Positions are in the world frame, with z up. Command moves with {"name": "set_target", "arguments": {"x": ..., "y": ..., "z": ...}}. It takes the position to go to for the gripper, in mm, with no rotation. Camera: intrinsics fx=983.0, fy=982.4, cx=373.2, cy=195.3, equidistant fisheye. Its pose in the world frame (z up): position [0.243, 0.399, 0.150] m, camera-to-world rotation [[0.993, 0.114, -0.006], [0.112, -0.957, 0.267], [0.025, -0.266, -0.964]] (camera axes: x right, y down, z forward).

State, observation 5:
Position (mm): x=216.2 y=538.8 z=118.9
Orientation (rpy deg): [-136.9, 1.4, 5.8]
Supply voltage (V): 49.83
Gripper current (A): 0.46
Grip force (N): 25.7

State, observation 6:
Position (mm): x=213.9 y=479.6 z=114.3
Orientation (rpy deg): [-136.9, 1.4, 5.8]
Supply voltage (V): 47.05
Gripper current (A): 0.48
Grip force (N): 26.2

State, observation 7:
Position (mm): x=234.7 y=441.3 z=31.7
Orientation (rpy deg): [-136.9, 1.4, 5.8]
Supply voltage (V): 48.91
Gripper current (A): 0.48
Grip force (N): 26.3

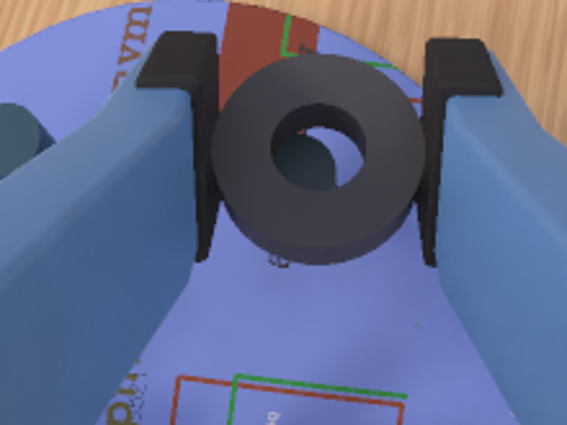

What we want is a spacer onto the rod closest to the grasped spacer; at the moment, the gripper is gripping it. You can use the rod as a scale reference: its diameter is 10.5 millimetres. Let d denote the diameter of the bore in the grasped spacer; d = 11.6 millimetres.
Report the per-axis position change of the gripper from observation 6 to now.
x=20.8 y=-38.3 z=-82.6
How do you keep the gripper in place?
{"name": "set_target", "arguments": {"x": 234.7, "y": 441.3, "z": 31.7}}
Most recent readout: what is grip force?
26.3 N
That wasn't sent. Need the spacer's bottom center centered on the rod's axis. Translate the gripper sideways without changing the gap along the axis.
{"name": "set_target", "arguments": {"x": 231.7, "y": 441.0, "z": 31.7}}
